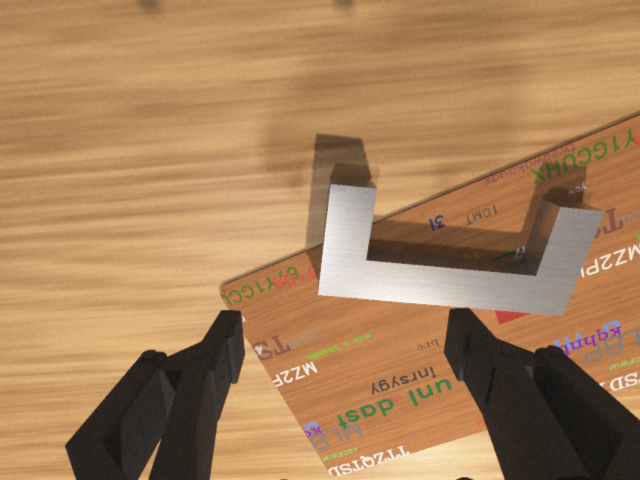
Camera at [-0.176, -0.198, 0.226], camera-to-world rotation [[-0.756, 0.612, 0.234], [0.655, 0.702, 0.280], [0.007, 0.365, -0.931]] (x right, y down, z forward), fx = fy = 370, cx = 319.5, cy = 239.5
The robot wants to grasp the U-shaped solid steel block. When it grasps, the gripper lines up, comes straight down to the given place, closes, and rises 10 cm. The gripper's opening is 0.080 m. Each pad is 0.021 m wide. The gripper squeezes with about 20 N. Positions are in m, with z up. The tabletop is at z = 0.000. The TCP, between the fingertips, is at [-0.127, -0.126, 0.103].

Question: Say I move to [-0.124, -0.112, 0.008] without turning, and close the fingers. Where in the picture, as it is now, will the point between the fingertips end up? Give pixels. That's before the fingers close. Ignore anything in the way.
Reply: [344, 260]

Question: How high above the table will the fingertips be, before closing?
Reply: 0.008 m

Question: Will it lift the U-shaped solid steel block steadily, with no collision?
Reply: No.
